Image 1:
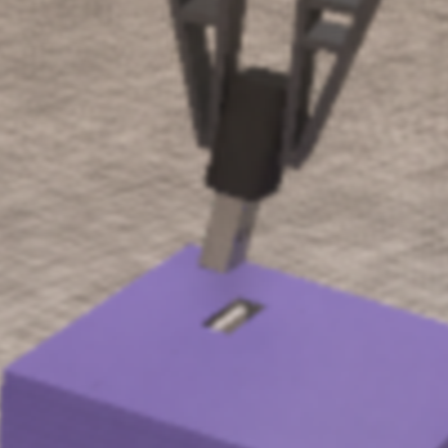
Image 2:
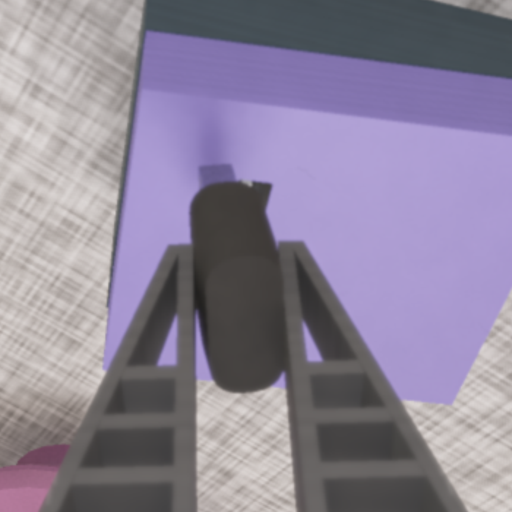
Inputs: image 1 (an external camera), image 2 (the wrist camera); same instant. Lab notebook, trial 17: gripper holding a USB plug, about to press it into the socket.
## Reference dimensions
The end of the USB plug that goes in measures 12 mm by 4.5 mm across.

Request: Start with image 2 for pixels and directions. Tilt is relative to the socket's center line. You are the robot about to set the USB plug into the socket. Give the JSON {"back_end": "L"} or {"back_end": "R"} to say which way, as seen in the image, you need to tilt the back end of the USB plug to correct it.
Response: {"back_end": "L"}
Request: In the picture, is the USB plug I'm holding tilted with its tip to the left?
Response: Yes
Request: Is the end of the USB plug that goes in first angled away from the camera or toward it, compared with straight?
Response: away
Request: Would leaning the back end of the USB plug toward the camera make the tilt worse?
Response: Yes
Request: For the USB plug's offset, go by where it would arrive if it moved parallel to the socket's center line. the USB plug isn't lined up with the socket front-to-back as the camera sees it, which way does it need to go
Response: back, away from the camera
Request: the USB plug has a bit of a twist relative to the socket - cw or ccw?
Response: ccw
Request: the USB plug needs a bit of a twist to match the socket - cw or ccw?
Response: cw
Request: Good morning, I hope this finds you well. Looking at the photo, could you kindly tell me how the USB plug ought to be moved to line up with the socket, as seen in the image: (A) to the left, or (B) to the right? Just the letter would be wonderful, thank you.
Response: B
